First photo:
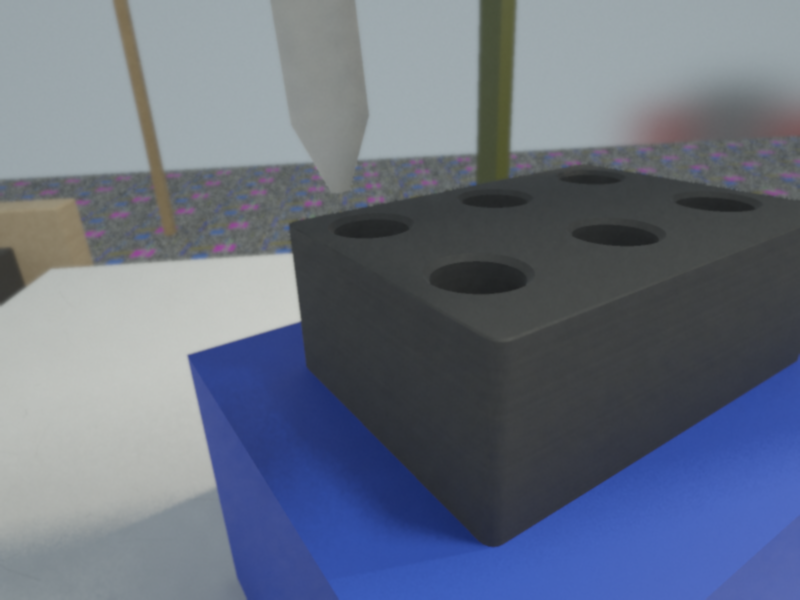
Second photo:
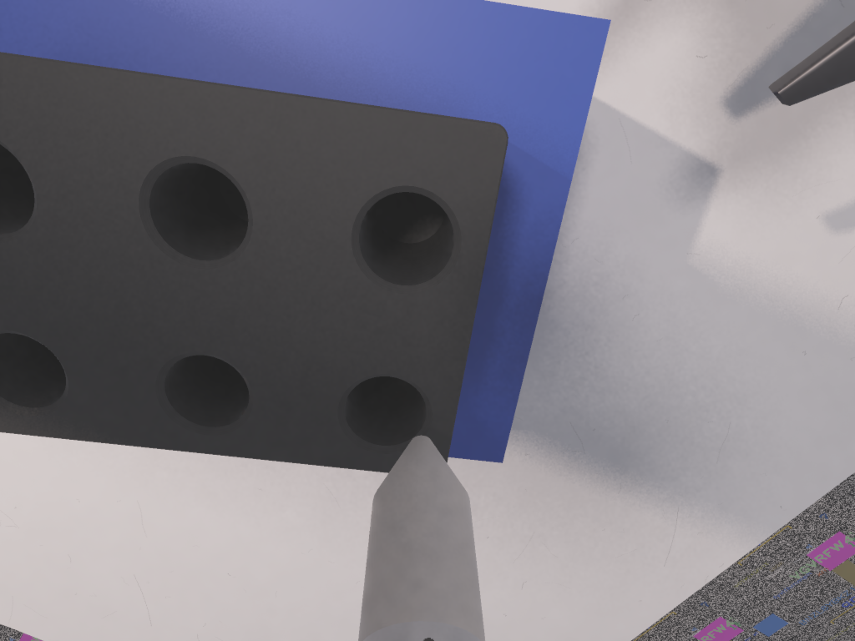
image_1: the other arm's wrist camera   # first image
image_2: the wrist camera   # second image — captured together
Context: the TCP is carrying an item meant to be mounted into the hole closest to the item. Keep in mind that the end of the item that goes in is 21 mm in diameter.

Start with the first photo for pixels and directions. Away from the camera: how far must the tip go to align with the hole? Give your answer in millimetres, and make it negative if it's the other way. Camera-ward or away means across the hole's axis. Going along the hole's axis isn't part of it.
5.5
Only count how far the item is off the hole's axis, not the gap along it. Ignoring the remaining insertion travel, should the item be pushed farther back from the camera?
Yes.
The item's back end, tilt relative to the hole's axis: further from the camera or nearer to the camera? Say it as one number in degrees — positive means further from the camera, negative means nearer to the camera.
5
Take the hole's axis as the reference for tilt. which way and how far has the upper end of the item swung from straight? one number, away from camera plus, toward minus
+5°
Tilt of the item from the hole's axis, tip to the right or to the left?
Right
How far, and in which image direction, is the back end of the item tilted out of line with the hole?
4° to the left
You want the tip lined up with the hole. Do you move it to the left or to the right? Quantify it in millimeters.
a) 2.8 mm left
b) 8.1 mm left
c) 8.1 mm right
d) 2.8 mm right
c
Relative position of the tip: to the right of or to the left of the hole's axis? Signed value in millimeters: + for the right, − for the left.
-8.1
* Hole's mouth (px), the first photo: [371, 224]
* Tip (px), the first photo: [340, 191]
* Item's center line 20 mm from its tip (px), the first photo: [329, 115]
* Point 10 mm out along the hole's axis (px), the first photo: [369, 191]
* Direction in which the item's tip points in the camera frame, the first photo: [0.11, 0.94, 0.33]
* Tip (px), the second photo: [421, 443]
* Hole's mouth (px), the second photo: [385, 415]
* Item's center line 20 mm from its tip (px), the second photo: [421, 509]
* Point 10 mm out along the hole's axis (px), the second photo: [382, 438]
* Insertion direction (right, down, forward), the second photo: [0.00, -0.39, 0.92]
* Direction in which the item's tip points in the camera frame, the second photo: [0.00, -0.49, 0.87]
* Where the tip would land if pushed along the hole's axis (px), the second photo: [421, 416]
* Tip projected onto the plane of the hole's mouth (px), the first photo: [343, 232]
